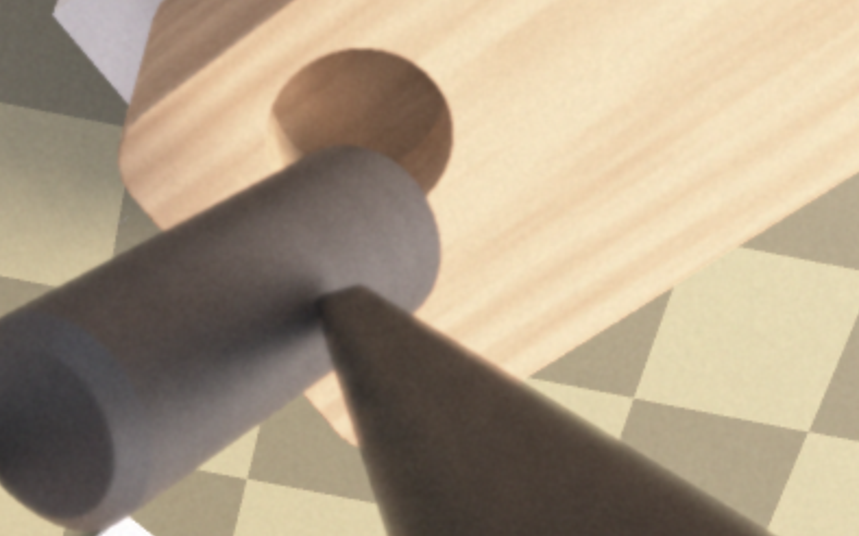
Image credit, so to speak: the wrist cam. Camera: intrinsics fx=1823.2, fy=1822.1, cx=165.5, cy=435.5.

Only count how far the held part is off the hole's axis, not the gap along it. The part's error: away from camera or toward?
Away from the camera.

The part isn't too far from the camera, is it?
Yes, it is.

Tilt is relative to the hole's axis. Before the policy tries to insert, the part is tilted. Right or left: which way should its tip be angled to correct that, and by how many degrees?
Left, 30 degrees

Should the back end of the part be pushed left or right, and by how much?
Right, 30°

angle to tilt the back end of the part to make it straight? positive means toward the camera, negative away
-6°

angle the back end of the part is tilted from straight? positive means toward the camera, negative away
+6°
